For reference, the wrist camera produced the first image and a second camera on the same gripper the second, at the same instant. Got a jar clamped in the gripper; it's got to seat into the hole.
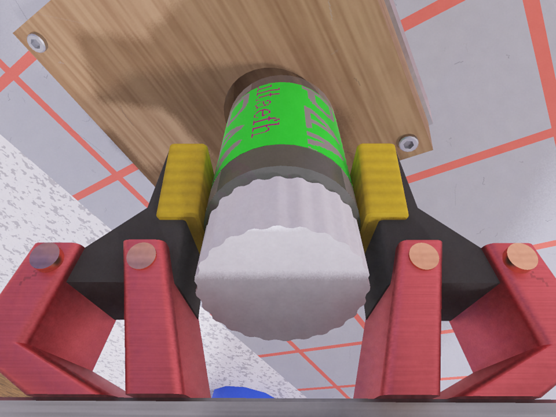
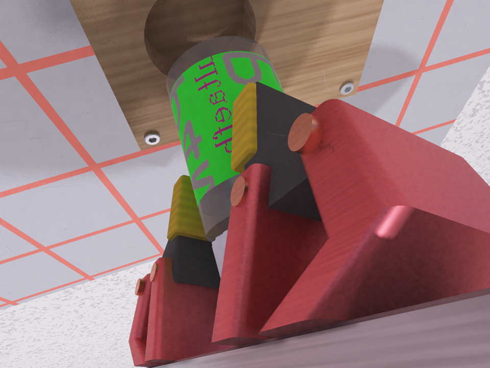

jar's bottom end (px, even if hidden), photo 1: [281, 125]
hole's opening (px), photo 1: [274, 118]
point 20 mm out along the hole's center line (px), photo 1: [260, 157]
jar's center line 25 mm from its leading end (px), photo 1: [281, 175]
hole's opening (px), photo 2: [202, 37]
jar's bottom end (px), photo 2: [217, 72]
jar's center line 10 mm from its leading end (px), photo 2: [227, 102]
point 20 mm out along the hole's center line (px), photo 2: [221, 84]
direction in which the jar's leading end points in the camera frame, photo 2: [-0.29, -0.89, 0.36]
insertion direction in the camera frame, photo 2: [-0.30, -0.80, 0.53]
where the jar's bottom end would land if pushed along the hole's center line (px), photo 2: [209, 52]
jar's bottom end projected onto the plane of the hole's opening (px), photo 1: [287, 108]
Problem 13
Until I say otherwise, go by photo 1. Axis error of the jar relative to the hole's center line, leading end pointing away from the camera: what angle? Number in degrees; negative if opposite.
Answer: 7.9
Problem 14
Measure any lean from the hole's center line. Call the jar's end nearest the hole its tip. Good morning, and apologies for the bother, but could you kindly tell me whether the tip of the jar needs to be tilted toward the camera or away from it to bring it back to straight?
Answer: Toward
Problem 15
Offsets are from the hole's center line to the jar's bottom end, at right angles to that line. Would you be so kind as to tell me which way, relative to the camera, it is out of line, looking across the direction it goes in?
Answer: Toward the camera
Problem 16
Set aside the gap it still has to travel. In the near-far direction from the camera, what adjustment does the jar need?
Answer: Move it farther from the camera.
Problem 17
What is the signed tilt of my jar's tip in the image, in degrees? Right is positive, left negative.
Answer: -7.9°
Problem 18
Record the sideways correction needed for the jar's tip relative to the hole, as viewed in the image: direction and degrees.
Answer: Right, 7.9°
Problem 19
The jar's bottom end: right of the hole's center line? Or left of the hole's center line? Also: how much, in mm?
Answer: 2.6 mm right
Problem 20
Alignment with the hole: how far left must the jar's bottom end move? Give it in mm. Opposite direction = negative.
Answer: 2.6
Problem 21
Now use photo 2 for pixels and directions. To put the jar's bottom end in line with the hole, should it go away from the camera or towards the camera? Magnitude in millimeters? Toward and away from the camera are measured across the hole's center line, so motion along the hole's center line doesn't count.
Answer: 5.4 mm towards
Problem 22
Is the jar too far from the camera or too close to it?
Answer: Too far from the camera, by 5.4 mm.
